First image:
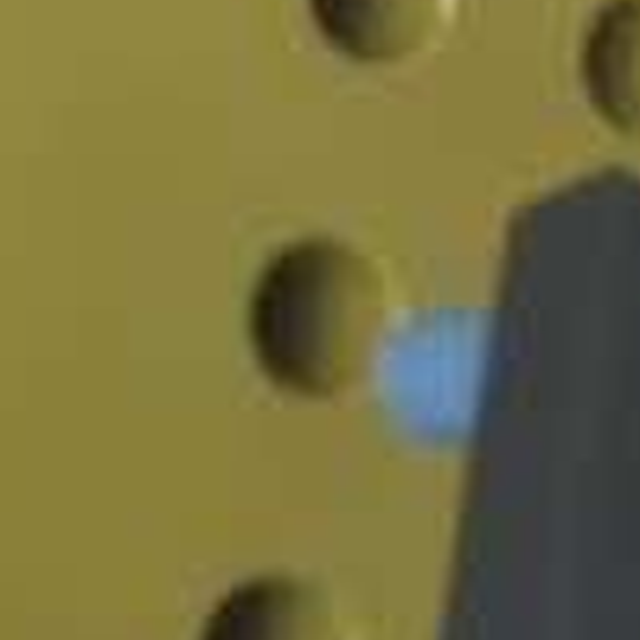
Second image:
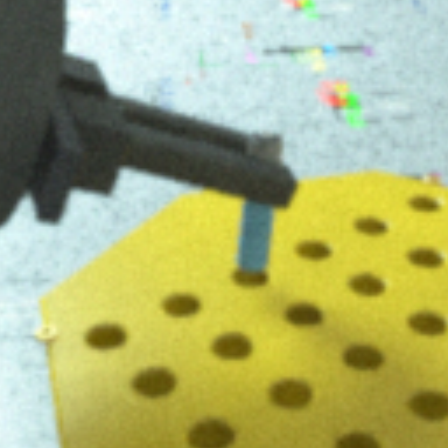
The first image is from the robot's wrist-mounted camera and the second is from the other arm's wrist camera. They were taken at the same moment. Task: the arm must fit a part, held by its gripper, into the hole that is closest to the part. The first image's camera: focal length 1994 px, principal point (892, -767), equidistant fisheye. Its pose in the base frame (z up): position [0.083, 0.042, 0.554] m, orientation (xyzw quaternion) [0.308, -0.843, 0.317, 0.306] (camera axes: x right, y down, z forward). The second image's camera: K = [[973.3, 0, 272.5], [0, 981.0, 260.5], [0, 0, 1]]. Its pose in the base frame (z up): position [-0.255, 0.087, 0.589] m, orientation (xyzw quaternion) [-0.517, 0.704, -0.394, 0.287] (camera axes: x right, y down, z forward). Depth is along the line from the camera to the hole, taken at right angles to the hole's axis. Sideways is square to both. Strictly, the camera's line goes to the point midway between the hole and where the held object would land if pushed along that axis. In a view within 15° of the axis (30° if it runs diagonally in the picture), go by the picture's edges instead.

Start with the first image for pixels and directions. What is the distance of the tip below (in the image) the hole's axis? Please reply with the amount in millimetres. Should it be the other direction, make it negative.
3.1
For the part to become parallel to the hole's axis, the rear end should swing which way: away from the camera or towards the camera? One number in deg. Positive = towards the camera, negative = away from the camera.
2
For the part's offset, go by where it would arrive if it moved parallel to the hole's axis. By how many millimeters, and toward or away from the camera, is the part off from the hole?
4.6 mm away from the camera.
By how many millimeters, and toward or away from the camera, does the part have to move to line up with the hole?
4.6 mm toward the camera.
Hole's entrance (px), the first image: (327, 320)
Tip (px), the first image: (429, 376)
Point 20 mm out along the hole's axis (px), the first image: (471, 341)
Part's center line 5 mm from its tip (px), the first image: (468, 375)
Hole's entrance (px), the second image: (251, 275)
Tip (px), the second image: (252, 263)
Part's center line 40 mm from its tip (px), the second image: (265, 149)
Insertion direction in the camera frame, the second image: [0.00, 0.85, 0.53]
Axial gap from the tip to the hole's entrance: 8.2 mm
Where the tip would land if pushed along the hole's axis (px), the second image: (252, 285)
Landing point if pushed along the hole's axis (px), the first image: (372, 366)
